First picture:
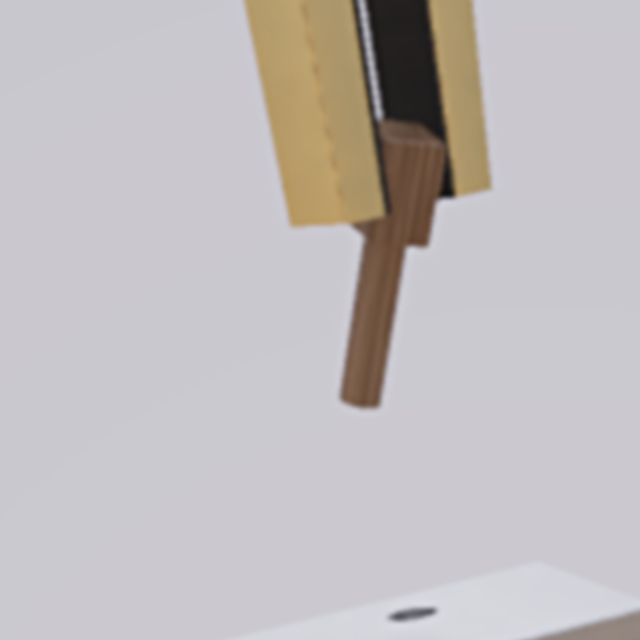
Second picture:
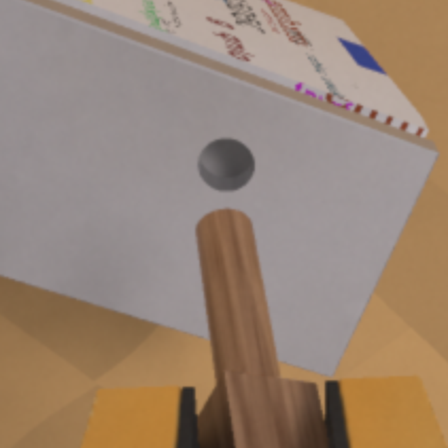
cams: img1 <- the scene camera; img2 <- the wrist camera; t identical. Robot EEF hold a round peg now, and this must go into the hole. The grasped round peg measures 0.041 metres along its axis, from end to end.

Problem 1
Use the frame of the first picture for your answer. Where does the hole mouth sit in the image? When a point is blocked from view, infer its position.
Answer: (412, 614)

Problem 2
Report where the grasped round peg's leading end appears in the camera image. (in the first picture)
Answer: (359, 401)

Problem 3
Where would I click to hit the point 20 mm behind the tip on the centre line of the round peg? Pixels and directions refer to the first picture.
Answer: (380, 274)

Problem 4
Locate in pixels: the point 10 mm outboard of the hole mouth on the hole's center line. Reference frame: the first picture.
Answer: (402, 553)

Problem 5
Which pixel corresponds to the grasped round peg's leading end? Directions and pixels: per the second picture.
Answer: (224, 229)

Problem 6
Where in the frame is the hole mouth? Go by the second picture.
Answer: (226, 165)

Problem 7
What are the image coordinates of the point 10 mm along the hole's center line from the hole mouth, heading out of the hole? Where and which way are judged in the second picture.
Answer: (225, 190)

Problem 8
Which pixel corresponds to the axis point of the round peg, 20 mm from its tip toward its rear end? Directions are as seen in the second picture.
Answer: (245, 359)

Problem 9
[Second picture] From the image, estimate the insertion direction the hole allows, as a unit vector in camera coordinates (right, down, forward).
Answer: [-0.06, -0.47, 0.88]

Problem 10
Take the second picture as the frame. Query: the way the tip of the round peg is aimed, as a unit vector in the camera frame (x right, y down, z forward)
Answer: [-0.17, -0.74, 0.65]

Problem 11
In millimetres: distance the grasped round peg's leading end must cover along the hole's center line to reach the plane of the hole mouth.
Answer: 34.0 mm

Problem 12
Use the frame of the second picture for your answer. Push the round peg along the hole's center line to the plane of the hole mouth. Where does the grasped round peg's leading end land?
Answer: (226, 136)

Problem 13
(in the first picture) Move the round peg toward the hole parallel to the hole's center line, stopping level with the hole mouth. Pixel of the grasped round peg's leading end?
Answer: (394, 611)

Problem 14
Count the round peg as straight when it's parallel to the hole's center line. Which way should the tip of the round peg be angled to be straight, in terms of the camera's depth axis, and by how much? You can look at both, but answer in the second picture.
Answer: Away from the camera, 20°

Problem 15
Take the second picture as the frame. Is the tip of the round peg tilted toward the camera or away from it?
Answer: toward

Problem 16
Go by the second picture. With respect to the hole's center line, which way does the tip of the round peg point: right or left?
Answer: left

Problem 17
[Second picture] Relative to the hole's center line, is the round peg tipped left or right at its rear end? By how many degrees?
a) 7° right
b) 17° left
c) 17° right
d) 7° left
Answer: a

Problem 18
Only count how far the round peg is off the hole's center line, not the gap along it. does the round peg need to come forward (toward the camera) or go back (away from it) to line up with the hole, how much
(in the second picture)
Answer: back, 4.5 mm

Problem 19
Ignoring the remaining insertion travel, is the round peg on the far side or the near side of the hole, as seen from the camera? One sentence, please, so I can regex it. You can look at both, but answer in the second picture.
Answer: It is on the near side.
